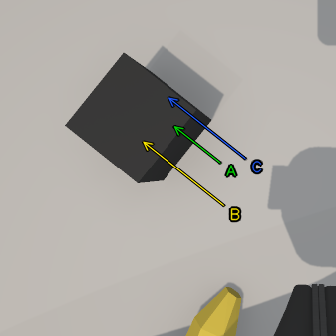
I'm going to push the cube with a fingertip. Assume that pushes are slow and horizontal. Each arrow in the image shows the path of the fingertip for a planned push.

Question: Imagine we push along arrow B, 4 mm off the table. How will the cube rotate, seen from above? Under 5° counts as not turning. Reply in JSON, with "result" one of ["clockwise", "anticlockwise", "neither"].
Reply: {"result": "clockwise"}
